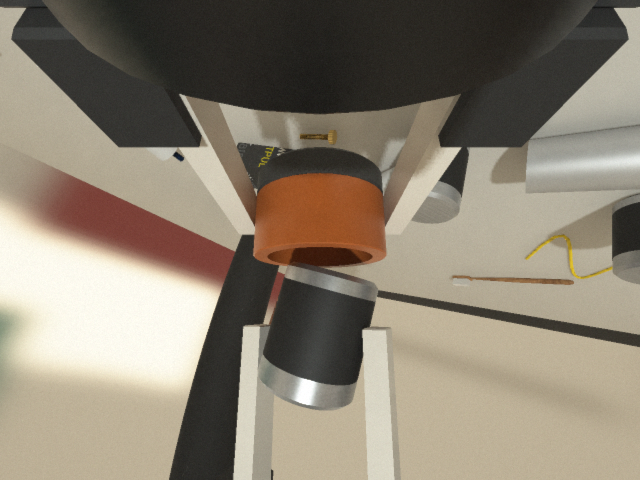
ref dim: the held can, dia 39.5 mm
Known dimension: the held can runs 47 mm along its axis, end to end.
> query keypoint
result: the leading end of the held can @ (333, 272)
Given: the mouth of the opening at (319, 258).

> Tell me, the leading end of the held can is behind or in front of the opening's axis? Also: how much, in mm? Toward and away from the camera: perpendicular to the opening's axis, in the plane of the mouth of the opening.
Can't tell exactly from this view: somewhere between 1 mm behind and 11 mm behind. A closer look or another angle would help.

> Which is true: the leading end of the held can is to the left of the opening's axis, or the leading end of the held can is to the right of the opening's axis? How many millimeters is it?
6 mm right

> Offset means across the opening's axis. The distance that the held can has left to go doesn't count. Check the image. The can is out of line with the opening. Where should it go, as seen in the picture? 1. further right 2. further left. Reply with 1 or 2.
2

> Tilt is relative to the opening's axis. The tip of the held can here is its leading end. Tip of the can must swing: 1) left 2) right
1

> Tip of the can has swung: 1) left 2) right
2

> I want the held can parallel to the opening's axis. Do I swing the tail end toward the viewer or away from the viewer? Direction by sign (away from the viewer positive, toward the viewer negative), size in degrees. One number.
-5

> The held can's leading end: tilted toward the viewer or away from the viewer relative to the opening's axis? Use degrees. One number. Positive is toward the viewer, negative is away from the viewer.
5

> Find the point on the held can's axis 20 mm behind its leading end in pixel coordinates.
(321, 319)

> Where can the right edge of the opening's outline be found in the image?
(371, 258)

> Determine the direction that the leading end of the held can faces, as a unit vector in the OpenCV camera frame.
[0.26, -0.96, 0.14]

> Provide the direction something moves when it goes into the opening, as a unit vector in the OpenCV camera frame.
[0.00, -0.97, 0.25]

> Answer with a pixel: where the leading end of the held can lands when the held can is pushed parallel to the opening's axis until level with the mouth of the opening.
(333, 261)

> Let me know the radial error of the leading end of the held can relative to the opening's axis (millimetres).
9
